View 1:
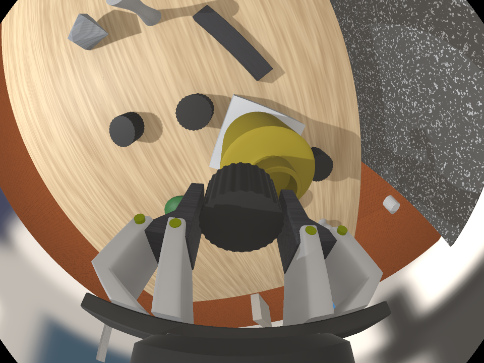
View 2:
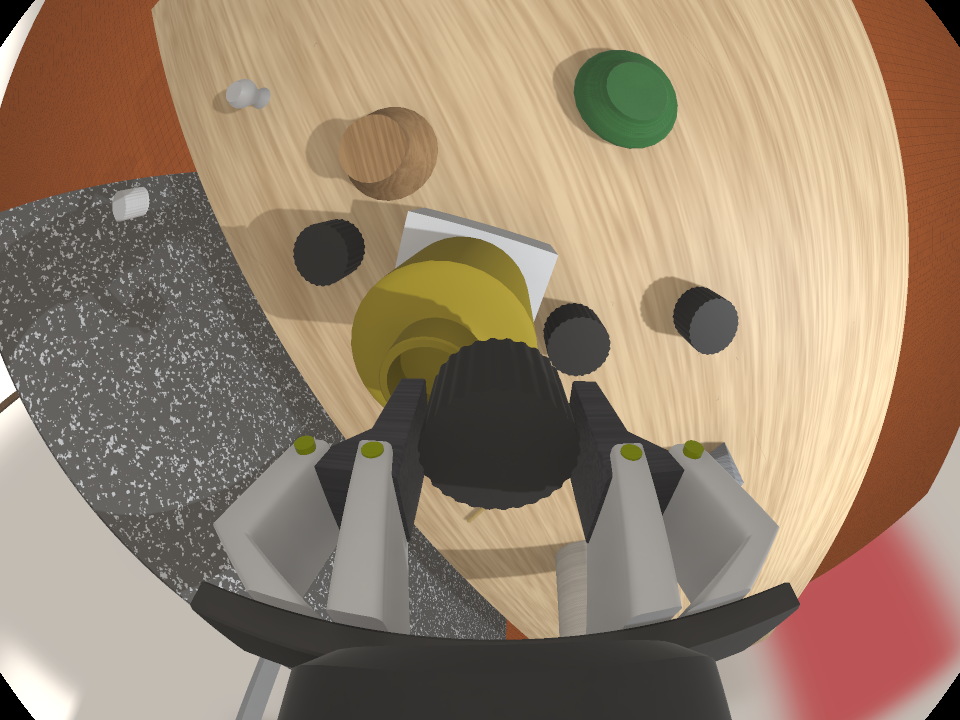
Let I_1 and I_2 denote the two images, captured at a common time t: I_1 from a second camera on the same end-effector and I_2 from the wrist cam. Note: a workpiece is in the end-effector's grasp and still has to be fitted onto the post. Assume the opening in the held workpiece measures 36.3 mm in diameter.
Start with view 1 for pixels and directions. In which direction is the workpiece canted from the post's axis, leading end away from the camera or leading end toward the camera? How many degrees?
1 degree away
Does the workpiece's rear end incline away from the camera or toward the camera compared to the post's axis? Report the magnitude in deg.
1 degree toward
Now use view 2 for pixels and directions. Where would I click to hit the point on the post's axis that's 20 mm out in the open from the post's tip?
(414, 423)
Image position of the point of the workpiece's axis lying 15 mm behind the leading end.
(498, 427)
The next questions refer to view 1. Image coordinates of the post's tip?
(276, 191)
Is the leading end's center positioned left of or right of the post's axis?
Left
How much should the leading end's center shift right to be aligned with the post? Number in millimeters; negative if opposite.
21.0
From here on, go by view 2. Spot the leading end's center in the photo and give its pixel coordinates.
(497, 398)
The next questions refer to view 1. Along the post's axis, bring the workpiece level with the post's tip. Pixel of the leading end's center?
(240, 189)
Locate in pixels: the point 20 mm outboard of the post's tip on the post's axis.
(283, 212)
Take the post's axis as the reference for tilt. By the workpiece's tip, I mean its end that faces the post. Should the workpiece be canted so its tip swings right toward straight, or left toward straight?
Left
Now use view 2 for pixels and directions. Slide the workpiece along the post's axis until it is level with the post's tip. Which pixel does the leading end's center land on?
(497, 391)
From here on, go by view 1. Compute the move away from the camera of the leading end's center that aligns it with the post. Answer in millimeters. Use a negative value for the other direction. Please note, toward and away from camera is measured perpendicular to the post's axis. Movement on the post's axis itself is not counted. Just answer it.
7.9
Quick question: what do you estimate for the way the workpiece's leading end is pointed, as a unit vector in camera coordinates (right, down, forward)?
[-0.01, -0.50, 0.86]
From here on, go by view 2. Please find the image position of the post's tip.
(428, 386)
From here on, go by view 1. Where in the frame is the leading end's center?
(241, 193)
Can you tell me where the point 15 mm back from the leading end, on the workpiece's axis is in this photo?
(241, 209)
